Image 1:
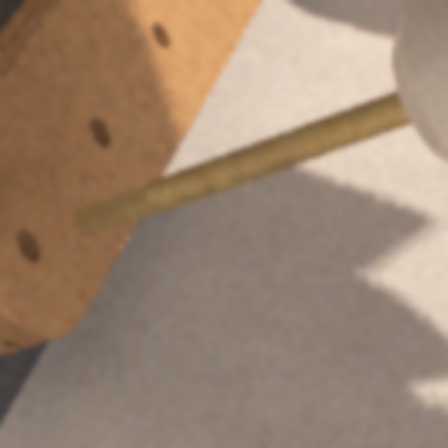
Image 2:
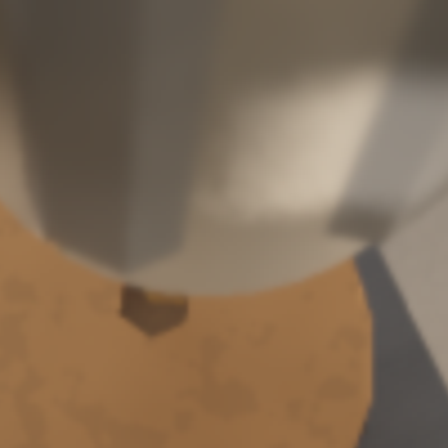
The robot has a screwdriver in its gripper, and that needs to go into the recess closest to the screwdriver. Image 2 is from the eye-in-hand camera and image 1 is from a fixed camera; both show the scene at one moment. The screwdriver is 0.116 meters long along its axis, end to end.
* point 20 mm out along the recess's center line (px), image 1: [174, 190]
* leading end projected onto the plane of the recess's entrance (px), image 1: [24, 245]
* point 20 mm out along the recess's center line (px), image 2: [147, 228]
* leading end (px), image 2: [167, 274]
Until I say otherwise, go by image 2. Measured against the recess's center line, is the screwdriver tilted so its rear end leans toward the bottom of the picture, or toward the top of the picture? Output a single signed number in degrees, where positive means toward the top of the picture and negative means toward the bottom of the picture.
1
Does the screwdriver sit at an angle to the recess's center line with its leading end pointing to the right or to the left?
left
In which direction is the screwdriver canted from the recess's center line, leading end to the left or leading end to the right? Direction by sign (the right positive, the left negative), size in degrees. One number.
-2
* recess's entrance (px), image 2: [154, 298]
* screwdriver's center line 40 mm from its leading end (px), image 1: [404, 107]
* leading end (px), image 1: [82, 223]
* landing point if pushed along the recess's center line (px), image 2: [169, 301]
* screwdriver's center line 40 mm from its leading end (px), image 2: [196, 67]
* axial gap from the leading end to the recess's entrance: 8.3 mm
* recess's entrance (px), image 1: [28, 245]
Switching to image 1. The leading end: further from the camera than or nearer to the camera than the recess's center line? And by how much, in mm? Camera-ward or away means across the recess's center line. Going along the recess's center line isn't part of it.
nearer, 0.9 mm
